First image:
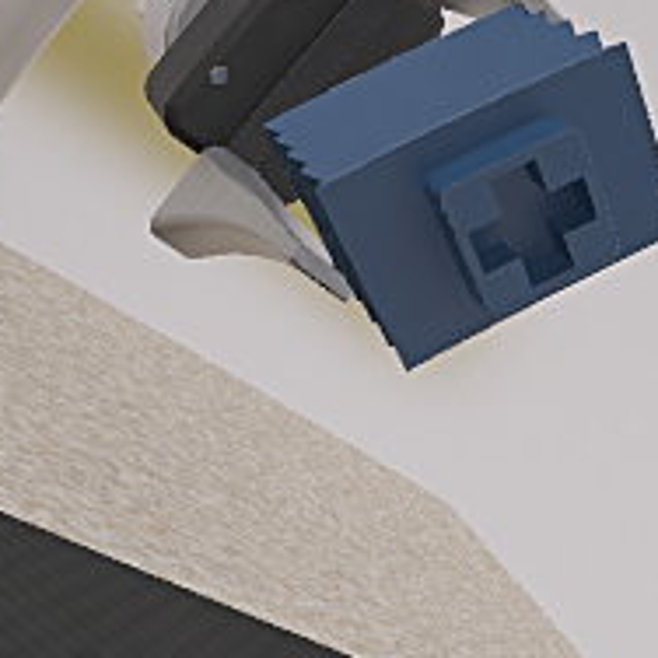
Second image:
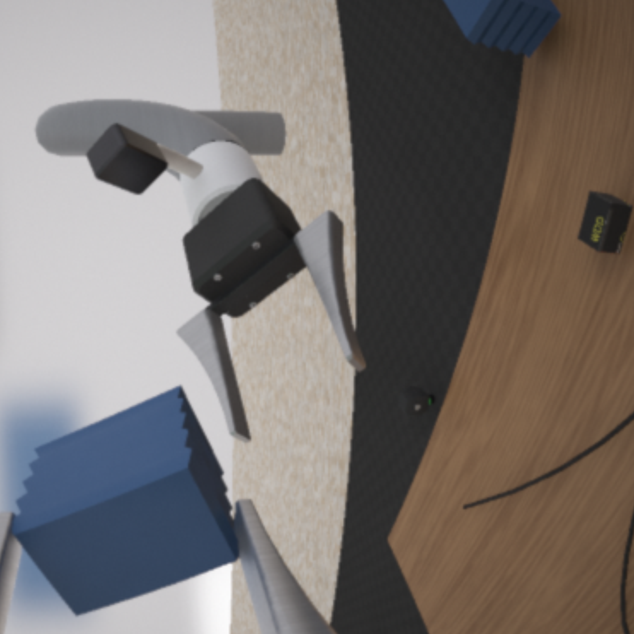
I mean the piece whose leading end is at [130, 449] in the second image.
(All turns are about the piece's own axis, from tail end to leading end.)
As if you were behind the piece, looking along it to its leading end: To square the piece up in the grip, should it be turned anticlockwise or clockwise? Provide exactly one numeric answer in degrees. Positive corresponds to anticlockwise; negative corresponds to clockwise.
-23
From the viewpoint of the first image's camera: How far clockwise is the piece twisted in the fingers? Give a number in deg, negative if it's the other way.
23
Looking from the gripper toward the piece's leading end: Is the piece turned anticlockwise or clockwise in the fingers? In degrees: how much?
23 deg anticlockwise
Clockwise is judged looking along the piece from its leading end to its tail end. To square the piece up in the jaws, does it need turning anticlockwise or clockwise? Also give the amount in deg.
23 deg anticlockwise
